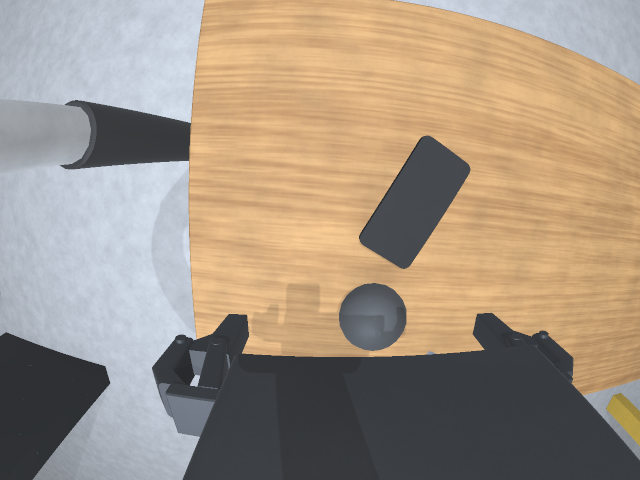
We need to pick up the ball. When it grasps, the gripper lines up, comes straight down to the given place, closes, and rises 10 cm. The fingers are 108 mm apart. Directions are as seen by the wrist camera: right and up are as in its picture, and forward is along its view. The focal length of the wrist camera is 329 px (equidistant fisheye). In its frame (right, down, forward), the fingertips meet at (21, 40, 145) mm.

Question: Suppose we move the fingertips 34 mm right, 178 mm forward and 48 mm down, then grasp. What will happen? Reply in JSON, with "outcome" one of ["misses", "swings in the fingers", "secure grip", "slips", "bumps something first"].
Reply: {"outcome": "slips"}
